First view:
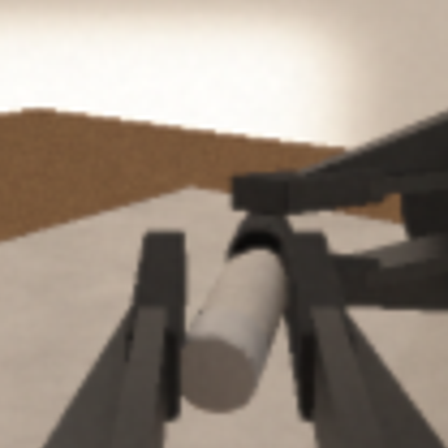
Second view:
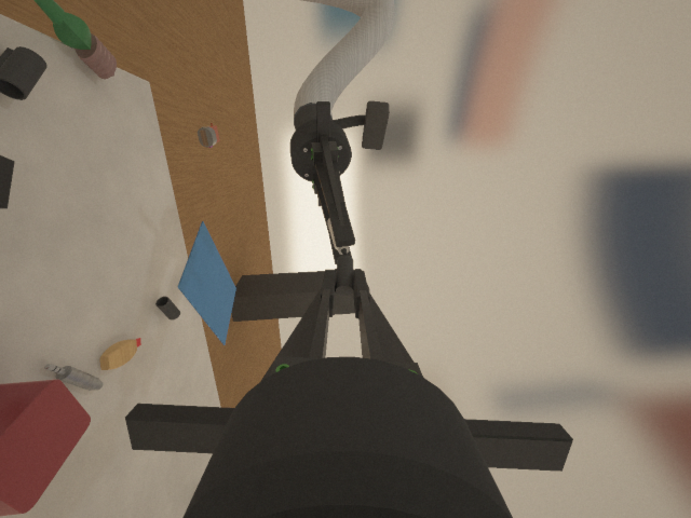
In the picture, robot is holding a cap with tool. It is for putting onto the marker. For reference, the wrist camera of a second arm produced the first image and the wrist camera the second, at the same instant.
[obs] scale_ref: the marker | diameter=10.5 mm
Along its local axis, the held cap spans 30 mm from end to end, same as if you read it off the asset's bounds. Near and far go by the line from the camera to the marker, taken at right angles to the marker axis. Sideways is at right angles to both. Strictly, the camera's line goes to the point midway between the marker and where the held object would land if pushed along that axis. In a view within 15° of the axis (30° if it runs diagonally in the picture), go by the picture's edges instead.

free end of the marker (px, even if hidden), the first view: (265, 262)
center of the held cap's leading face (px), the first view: (258, 256)
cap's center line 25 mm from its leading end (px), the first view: (264, 239)
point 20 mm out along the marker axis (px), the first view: (281, 228)
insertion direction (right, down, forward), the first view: [-0.23, 0.27, -0.94]
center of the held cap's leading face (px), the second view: (345, 260)
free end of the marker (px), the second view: (345, 254)
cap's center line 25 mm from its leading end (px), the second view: (344, 285)
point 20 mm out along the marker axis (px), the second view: (350, 271)
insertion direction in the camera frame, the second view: [-0.19, -0.64, 0.74]
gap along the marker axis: 4 mm
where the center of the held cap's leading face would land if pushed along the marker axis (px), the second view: (344, 256)
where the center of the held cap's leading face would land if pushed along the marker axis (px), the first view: (254, 264)
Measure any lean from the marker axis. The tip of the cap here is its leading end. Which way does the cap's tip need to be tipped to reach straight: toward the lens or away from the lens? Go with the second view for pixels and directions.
Away from the lens, by 3.8°.
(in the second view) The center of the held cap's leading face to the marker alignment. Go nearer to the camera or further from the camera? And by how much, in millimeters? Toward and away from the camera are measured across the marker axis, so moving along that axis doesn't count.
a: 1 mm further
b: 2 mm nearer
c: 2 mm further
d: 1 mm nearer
b
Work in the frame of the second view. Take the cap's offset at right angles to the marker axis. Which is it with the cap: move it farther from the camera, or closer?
Move it closer to the camera, 2 mm.
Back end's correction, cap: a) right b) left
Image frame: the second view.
a
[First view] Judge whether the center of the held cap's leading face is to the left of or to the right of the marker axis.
left
